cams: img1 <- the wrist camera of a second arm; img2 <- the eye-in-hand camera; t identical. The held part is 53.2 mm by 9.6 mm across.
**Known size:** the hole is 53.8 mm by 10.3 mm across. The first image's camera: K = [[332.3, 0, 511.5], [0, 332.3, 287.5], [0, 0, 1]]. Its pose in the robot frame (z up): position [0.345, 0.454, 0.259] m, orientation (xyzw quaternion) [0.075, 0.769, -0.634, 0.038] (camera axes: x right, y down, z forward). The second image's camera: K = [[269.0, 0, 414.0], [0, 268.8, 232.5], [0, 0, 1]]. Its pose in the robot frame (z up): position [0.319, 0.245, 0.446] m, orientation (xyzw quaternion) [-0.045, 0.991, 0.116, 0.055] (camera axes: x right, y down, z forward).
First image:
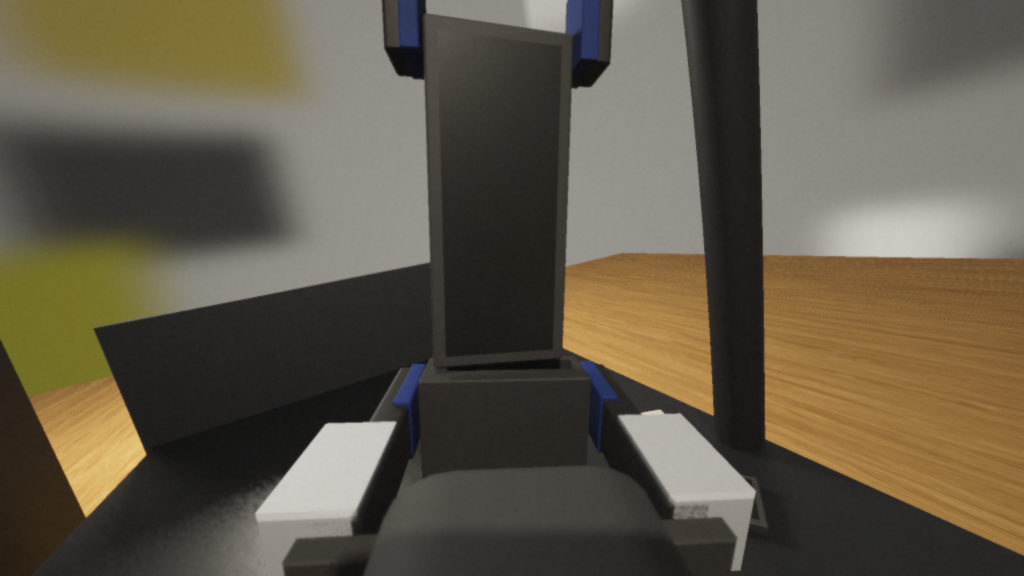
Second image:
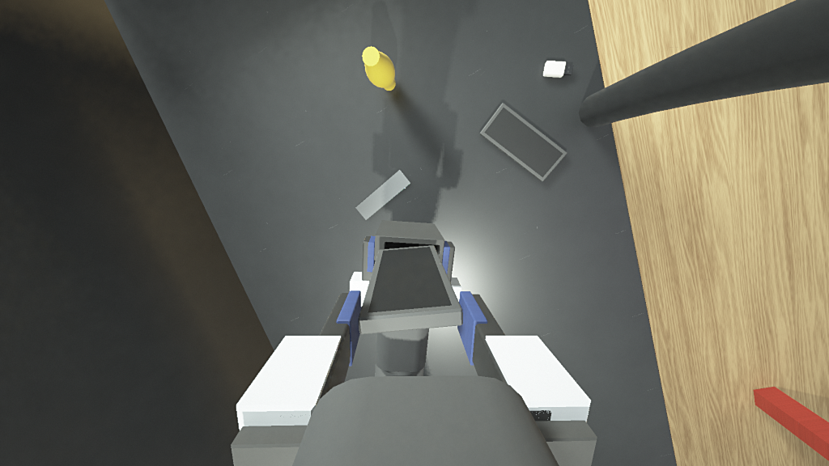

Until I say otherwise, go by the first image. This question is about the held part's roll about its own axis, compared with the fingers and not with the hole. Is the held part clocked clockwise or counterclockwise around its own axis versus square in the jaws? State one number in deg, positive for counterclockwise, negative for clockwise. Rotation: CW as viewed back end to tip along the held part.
6

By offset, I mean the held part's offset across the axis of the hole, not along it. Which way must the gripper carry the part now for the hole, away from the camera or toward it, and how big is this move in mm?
Away from the camera, 3 mm.

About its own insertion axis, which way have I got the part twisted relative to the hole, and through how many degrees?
Counterclockwise, through 9 degrees.

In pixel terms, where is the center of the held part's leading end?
(499, 360)

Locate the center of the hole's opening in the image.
(510, 365)

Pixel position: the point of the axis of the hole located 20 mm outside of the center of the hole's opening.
(511, 319)

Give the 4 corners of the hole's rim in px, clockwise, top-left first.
(448, 361), (569, 359), (575, 368), (445, 371)

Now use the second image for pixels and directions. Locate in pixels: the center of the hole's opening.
(412, 248)

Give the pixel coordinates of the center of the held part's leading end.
(406, 252)

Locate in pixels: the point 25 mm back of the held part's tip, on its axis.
(407, 260)

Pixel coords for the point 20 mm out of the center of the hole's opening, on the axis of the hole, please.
(413, 254)

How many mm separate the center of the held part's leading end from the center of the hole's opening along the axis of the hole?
3 mm

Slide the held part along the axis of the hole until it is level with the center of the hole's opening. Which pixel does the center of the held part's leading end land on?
(406, 251)

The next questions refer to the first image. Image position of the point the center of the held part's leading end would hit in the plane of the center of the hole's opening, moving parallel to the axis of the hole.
(499, 368)

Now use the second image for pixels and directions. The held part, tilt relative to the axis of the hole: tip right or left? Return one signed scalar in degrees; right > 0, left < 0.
0

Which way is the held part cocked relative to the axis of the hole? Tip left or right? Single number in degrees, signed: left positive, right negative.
0
